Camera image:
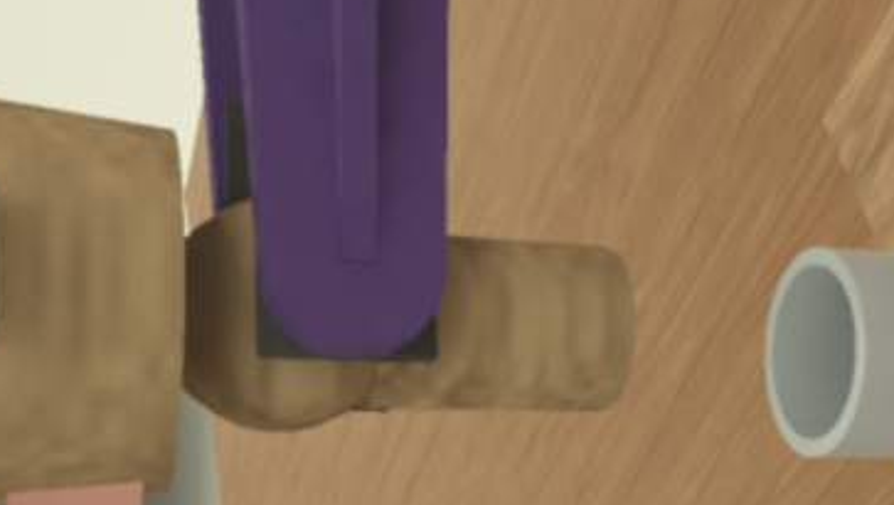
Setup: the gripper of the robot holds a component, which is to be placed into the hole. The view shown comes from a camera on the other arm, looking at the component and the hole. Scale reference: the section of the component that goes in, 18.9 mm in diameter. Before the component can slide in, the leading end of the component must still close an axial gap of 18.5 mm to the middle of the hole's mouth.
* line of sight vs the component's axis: 70°
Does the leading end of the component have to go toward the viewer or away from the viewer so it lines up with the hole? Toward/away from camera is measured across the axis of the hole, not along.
toward
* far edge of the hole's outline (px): (772, 350)
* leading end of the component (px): (606, 329)
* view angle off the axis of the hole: 62°
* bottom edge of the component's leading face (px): (604, 407)
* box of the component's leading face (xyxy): [580, 251, 635, 407]
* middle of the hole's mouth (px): (812, 352)
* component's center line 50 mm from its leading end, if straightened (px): (109, 309)
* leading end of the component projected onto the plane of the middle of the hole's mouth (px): (752, 335)
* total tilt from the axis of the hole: 0°
